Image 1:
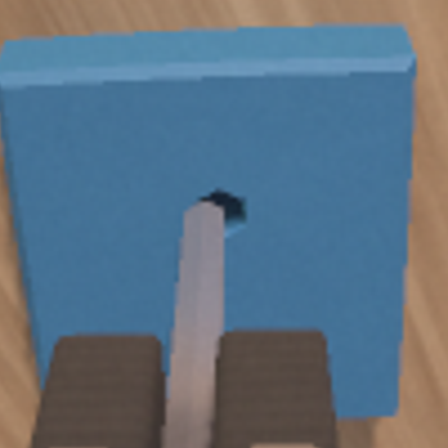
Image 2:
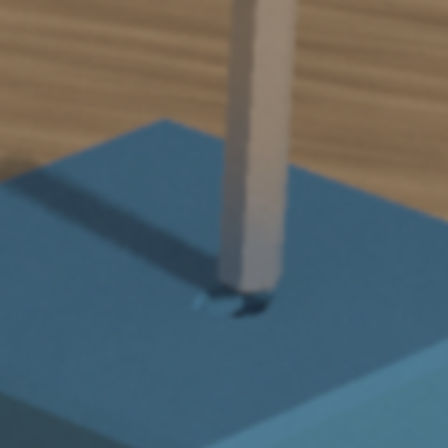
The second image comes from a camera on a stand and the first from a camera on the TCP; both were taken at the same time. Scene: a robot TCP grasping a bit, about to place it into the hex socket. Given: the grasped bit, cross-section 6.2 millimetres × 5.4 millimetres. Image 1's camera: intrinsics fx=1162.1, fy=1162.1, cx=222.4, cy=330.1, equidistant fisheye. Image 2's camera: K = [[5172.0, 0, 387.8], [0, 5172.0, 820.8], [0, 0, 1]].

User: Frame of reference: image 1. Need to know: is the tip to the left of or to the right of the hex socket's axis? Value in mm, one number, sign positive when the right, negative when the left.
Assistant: -2.2
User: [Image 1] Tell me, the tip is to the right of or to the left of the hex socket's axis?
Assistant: left
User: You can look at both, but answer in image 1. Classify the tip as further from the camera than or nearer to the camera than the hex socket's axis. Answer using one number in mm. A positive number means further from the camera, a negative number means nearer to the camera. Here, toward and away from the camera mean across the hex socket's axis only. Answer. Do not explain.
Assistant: 0.0
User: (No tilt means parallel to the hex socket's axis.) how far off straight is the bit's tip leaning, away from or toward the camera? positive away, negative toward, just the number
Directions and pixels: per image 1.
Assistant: +5°
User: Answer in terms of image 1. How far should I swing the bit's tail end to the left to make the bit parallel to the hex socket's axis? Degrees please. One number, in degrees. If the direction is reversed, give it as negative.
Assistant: -1
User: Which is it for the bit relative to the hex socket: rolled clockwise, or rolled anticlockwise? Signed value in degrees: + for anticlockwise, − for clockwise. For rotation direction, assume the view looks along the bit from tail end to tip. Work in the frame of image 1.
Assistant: 0
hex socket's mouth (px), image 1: x=221, y=214
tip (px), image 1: x=205, y=219
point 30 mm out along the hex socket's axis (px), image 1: x=220, y=343
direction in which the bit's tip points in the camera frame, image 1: [0.01, -0.52, 0.86]
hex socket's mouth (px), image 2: x=232, y=301
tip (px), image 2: x=249, y=281
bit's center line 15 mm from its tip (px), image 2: x=257, y=136
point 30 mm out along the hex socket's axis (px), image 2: x=226, y=1
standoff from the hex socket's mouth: 1.5 mm
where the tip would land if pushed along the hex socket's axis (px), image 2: x=249, y=295
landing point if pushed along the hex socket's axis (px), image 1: x=205, y=214
